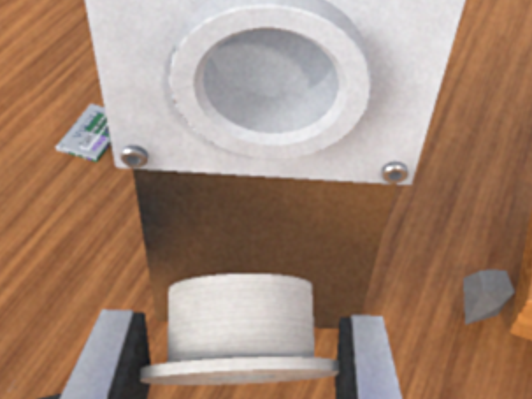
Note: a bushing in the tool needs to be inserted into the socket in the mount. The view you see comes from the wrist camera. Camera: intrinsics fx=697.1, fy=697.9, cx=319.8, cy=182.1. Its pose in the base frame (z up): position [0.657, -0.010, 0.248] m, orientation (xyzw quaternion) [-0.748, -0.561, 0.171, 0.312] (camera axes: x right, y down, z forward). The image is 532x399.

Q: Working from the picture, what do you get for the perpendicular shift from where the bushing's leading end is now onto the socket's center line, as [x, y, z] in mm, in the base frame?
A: [1.1, 3.4, 18.1]

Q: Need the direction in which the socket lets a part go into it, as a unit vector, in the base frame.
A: [-0.95, 0.31, 0.00]

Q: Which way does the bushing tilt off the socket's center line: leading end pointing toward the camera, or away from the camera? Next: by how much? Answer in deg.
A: 22° toward

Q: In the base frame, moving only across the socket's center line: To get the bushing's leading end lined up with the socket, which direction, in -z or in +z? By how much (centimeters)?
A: 1.81 cm +z

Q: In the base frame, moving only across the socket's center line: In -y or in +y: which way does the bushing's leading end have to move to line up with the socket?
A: +y

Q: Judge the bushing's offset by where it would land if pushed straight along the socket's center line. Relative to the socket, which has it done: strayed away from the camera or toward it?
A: away

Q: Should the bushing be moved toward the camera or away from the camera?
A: toward the camera

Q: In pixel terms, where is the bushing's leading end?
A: [241, 288]

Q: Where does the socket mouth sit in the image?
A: [270, 91]

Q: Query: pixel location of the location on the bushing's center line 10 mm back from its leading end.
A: [241, 338]

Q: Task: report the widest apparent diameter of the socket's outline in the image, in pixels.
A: 137

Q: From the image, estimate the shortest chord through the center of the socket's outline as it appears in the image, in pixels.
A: 103

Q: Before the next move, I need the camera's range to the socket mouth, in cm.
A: 15.6 cm

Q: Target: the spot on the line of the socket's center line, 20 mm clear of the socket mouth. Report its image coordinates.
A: [266, 156]

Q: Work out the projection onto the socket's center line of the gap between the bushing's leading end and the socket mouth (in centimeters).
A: 4.00

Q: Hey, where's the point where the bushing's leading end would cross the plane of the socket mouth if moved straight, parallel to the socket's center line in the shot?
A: [252, 147]

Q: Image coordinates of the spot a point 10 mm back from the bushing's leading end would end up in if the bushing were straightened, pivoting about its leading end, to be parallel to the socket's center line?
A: [237, 332]
